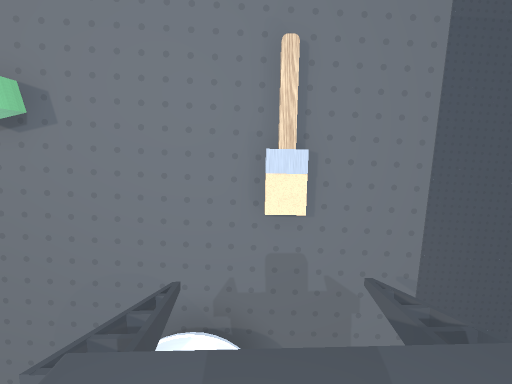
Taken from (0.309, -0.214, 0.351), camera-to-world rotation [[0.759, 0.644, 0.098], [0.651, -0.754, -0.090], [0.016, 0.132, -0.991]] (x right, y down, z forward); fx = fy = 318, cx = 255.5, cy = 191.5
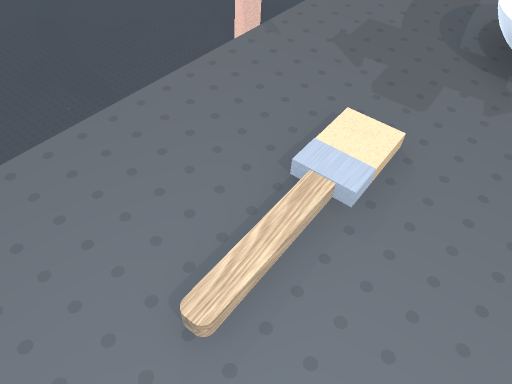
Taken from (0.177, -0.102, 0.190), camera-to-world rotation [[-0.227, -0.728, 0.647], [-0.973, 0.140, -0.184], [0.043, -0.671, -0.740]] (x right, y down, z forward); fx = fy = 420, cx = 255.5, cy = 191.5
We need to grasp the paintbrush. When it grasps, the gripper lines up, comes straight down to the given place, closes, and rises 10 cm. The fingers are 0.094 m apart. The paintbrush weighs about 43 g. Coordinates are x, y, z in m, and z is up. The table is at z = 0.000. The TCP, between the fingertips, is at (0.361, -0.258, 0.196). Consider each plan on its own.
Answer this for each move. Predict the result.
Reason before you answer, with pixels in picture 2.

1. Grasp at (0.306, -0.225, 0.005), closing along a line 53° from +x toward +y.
Open fingertips: (321, 189) and (484, 243)
Their height above the table: 0.005 m
Way in: a finger hits the paintbrush at (318, 177).
Answer: A finger hits the paintbrush on the way in.

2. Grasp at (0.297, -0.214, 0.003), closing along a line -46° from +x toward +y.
Open fingertips: (354, 294) and (414, 181)
Their height above the table: 0.003 m
Way in: clear.
Between the pads: nothing. They close 0.019 m to the side of it.
Answer: The fingers miss it, and close on air.

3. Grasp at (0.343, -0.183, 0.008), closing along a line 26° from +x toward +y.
Open fingertips: (263, 134) and (370, 224)
Their height above the table: 0.008 m
Way in: clear.
The fingers overlap it by 0.005 m from their tips.
Width at the pads: 0.032 m
Once gripped, the pads press on it about 15° from head-on.
Weight: about 43 g
Center of mass: (318, 186), 0.007 m horizontally from the middle of where it's gripped
The pads can hold that.
Answer: It's held firmly, and lifts cleanly.
